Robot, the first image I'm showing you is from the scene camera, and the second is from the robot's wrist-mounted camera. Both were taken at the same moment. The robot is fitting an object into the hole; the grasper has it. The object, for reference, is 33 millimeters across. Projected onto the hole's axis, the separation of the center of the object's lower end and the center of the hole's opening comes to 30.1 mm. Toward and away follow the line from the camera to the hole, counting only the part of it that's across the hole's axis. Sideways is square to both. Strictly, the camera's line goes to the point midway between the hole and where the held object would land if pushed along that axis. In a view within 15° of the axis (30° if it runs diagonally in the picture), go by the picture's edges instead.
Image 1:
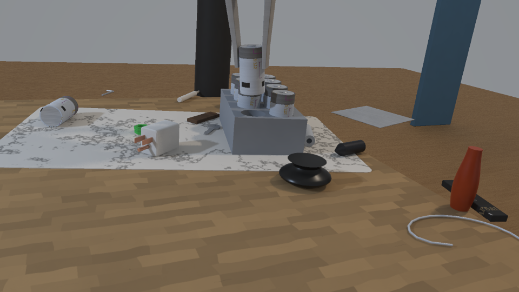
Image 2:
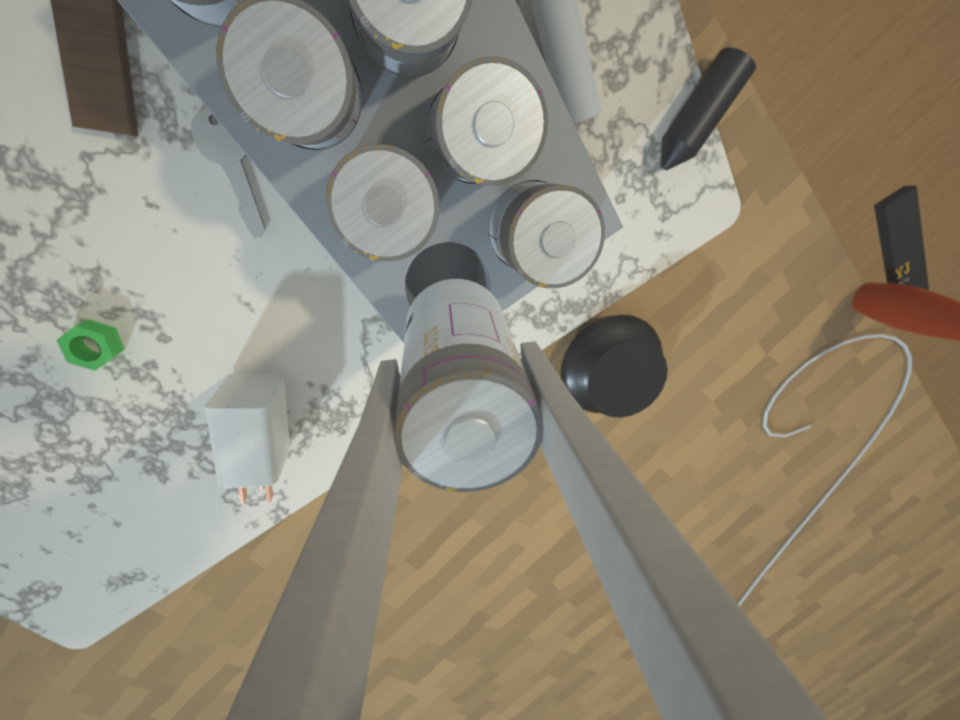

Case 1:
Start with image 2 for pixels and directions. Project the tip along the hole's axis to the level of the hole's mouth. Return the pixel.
(446, 301)
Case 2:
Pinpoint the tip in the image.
(455, 325)
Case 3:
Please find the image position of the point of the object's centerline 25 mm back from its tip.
(460, 360)
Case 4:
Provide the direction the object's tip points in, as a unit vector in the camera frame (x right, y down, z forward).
[-0.10, -0.47, 0.88]
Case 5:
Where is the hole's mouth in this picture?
(448, 286)
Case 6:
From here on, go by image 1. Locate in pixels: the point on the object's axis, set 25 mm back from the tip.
(252, 73)
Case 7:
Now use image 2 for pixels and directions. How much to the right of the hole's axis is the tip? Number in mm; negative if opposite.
-3.3
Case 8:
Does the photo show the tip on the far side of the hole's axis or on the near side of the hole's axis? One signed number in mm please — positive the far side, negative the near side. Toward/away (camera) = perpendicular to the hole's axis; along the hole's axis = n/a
5.2
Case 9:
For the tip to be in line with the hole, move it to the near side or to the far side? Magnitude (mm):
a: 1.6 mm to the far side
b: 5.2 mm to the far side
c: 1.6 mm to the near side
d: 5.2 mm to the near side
d
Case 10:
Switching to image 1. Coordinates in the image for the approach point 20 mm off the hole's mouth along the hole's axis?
(254, 98)
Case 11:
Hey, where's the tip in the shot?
(252, 92)
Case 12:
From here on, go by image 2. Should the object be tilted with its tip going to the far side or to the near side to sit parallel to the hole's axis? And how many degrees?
2.8 deg to the far side
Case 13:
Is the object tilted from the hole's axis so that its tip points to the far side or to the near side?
near side
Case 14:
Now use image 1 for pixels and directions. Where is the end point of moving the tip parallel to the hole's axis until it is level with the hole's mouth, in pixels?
(250, 113)
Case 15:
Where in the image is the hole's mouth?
(253, 113)
